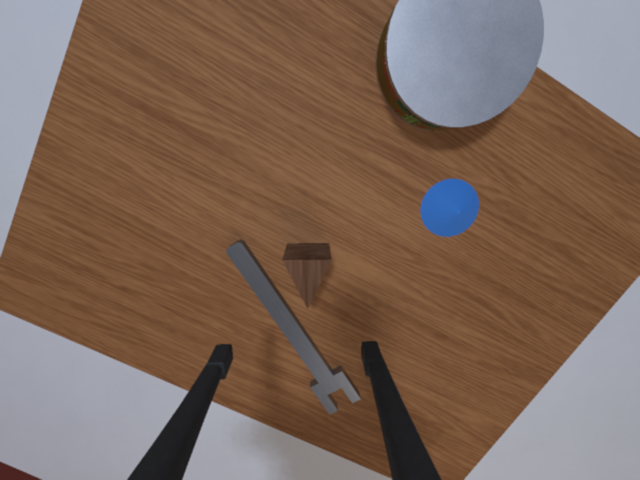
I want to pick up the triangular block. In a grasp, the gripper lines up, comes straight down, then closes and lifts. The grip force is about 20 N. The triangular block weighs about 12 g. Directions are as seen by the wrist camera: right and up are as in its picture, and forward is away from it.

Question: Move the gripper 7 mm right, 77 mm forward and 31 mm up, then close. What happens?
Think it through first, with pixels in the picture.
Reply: Open fingertips: (272, 268) and (356, 267)
Their height above the table: 18 mm
Way in: clear.
The fingers overlap it by 21 mm from their tips.
Width at the pads: 21 mm
Once gripped, the pads press on it about 25° from head-on.
Weight: about 12 g
Center of mass: (307, 266), 2 mm horizontally from the middle of where it's gripped
The pads can hold that.
Answer: It's held firmly, and lifts cleanly.

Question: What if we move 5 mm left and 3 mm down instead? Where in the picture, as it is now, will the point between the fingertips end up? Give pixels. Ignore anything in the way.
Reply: (285, 356)

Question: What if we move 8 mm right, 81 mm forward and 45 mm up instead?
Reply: (316, 248)

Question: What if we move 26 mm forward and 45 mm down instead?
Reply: (300, 417)

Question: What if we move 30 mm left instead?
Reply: (232, 350)

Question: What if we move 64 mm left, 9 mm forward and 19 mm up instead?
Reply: (166, 304)

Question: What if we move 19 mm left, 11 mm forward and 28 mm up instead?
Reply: (261, 287)

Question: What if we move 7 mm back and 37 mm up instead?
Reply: (295, 270)

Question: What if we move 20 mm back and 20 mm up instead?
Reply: (292, 318)
